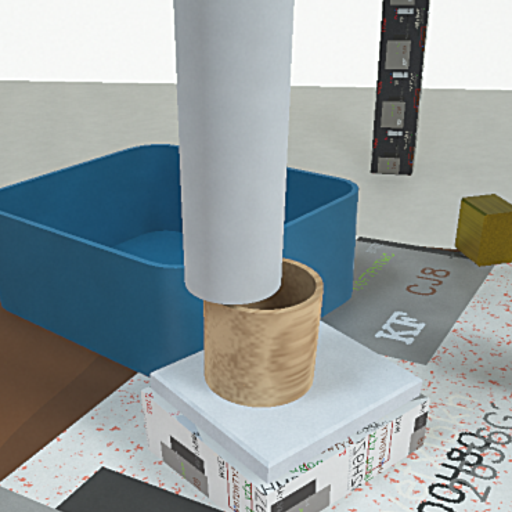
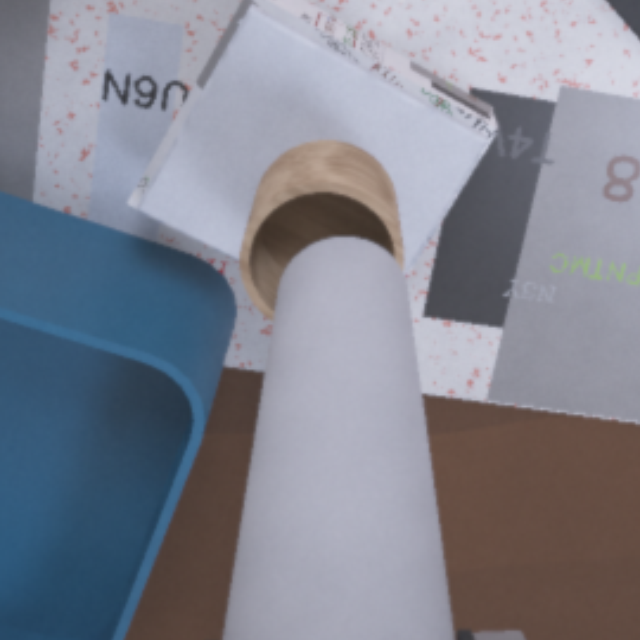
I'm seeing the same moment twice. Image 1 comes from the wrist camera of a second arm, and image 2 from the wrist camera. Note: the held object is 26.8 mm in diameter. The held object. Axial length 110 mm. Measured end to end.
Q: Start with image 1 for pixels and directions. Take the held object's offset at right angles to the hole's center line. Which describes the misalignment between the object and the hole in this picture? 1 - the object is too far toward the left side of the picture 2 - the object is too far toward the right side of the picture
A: 1

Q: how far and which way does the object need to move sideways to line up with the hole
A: 8.5 mm right

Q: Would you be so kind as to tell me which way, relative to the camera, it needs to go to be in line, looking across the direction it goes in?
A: Away from the camera
